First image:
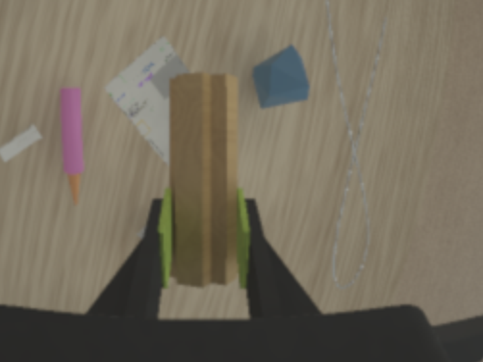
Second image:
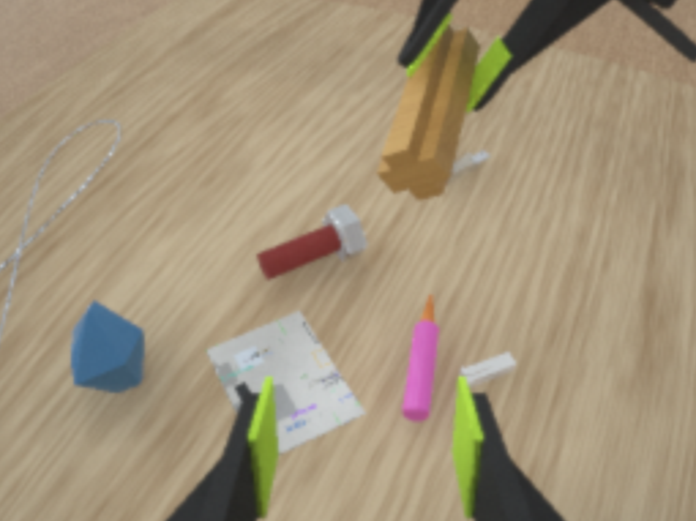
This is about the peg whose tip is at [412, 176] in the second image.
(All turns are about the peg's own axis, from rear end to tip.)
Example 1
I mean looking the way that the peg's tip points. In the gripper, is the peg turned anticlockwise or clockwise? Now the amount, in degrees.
anticlockwise, 26 degrees
